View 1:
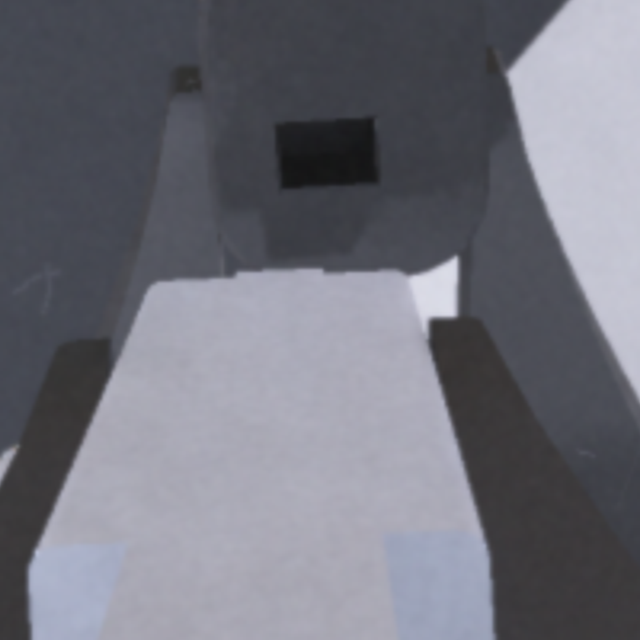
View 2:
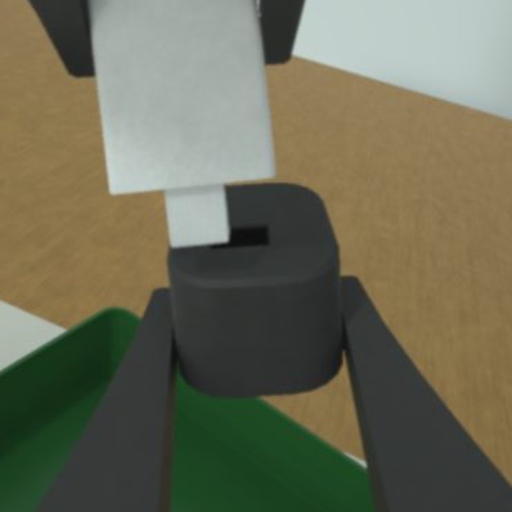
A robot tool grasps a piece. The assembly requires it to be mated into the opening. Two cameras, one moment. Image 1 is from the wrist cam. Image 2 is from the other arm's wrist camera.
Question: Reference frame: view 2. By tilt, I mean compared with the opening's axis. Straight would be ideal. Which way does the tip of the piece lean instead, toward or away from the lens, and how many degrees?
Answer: Toward the lens, 13°
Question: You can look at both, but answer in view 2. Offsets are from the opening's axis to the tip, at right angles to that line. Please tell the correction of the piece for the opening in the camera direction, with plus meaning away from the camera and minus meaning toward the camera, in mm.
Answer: +9.1 mm
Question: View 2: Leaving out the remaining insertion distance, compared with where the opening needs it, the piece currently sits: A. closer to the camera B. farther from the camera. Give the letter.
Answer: A
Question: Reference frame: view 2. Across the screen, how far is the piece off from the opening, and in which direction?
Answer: 4.8 mm to the left
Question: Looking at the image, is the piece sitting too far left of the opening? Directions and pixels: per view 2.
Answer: Yes
